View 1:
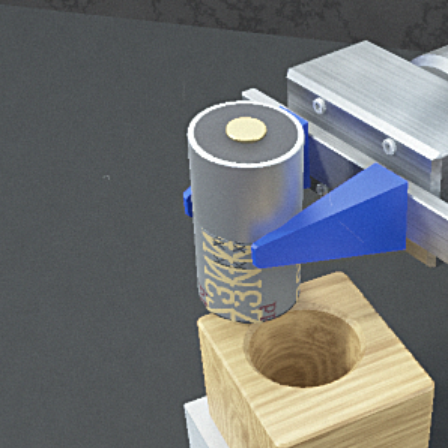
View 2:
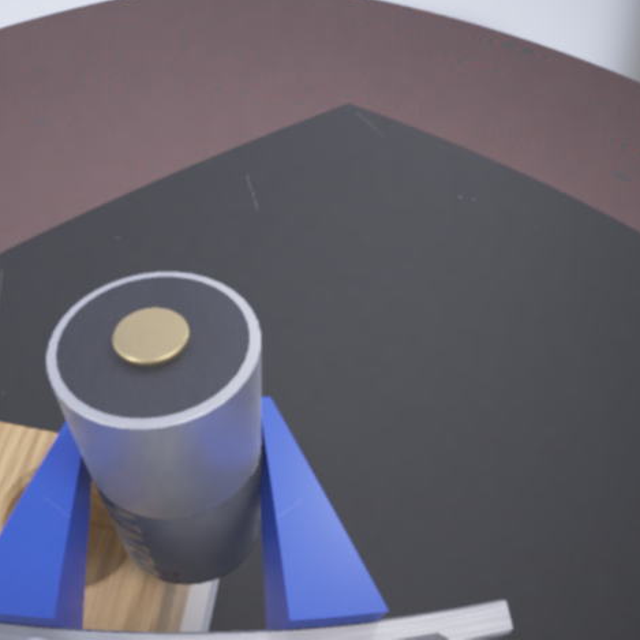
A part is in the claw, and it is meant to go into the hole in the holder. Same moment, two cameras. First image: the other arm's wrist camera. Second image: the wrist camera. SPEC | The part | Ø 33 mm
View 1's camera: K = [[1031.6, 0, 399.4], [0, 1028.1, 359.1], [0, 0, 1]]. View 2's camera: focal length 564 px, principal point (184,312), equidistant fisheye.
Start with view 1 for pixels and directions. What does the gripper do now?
Swing the part's top 2° left, pivoting on its tip. Shift the part 17 mm right and 25 mm towards the camera. Then push it straight in.
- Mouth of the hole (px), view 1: (304,343)
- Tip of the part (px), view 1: (249,289)
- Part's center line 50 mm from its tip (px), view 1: (246,163)
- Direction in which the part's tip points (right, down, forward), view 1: [-0.09, 0.69, 0.72]
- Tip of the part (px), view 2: (189,520)
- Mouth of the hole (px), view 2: (67,521)
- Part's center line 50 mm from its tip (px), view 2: (160,385)
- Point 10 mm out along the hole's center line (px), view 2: (58,501)
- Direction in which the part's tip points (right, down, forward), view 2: [0.10, 0.73, 0.67]
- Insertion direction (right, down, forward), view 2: [0.06, 0.75, 0.66]
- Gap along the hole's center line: 2 mm
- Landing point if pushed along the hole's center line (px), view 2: (190,524)
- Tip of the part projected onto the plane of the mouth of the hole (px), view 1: (249,293)
